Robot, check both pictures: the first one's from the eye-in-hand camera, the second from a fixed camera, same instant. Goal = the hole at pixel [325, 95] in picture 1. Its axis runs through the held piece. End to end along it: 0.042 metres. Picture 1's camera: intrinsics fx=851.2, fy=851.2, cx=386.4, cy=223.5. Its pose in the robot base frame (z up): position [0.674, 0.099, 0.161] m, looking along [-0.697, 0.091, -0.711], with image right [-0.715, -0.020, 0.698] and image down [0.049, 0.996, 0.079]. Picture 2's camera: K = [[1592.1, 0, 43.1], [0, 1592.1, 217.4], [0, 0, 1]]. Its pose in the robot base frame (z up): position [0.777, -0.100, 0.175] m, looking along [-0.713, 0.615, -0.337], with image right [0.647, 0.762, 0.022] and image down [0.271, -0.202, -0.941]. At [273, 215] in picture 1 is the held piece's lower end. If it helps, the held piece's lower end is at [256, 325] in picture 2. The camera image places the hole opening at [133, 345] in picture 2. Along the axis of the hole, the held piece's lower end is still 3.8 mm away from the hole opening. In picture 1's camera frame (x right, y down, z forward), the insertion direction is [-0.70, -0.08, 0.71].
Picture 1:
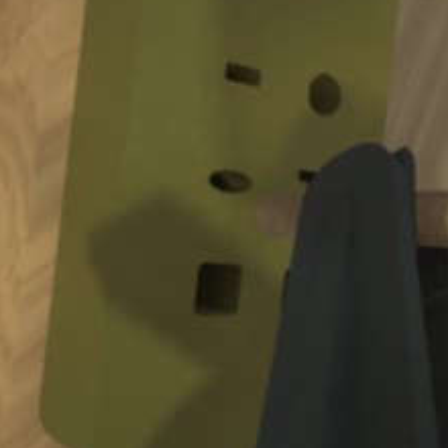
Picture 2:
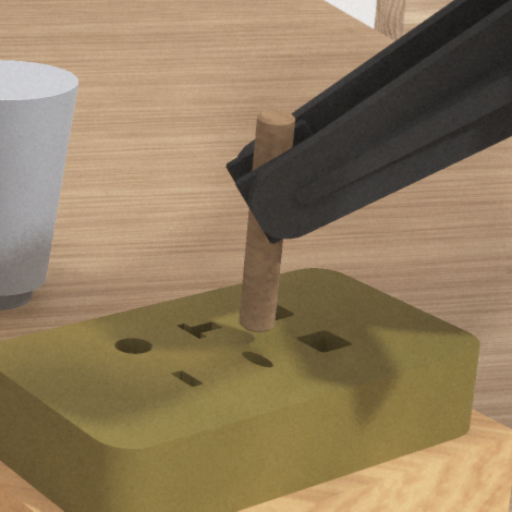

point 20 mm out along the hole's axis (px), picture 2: [138, 245]
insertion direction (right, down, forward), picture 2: [-0.02, 0.94, 0.34]

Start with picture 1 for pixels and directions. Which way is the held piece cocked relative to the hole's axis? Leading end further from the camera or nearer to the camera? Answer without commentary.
further

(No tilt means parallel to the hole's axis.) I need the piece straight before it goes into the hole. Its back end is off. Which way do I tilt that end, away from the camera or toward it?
Away from the camera.

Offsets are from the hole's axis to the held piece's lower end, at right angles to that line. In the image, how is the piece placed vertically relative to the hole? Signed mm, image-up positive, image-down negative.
-19 mm
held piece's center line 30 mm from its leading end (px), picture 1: [401, 217]
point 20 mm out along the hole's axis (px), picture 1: [412, 91]
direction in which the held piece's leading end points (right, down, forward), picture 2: [-0.02, 0.90, 0.43]
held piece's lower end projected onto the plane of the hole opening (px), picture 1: [258, 213]
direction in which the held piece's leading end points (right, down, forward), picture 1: [-0.64, -0.02, 0.77]

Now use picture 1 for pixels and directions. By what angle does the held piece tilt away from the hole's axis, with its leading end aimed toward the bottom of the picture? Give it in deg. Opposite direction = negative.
4

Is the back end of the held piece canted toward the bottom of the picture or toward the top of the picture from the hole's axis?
up

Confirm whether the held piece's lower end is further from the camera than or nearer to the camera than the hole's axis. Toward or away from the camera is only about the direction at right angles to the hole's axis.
nearer

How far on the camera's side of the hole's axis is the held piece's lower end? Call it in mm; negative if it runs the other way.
13
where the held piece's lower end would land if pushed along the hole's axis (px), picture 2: [255, 343]
